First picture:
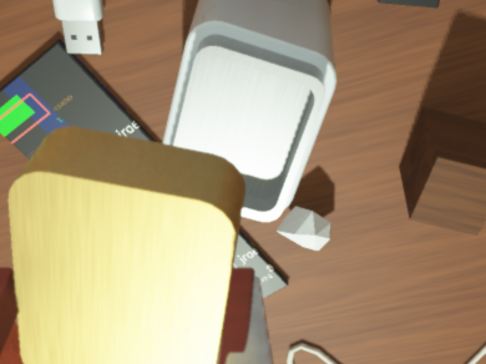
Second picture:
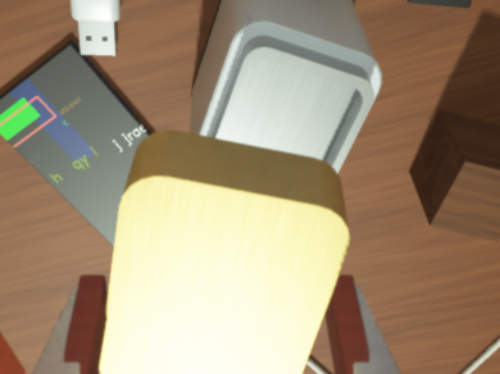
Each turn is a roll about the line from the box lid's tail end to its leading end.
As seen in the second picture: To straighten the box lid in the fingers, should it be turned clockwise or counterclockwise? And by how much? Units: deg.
counterclockwise, 11°
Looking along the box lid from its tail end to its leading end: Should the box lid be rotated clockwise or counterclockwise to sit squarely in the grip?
counterclockwise
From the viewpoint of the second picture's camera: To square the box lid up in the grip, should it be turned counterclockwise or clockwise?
counterclockwise
